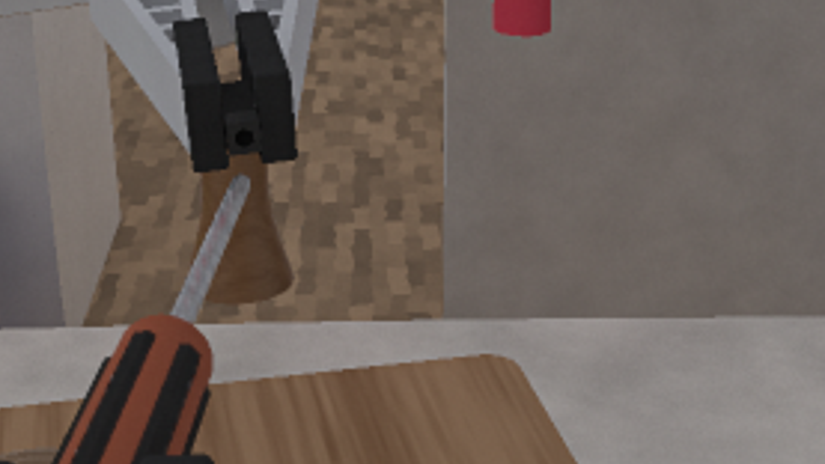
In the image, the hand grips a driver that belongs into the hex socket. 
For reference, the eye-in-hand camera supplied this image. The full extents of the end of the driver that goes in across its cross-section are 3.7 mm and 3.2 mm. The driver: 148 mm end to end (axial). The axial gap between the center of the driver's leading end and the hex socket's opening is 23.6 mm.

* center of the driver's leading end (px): (241, 182)
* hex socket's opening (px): (244, 138)
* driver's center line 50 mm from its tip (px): (199, 279)
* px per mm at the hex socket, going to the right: 5.0
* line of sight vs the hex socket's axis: 23°
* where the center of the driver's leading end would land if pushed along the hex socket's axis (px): (230, 134)
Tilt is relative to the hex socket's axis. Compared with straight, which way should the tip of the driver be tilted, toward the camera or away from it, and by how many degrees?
Toward the camera, 10°
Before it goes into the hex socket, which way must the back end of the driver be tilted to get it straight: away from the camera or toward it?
The back end must be tilted 10° away from the camera.
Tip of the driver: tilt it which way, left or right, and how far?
11° to the left
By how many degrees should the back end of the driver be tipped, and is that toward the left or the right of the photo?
11°, toward the right.
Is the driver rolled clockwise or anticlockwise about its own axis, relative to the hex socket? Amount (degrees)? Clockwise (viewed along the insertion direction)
Hard to tell from this view: probably between 29° clockwise and 13° anticlockwise. A closer look or another angle would help.
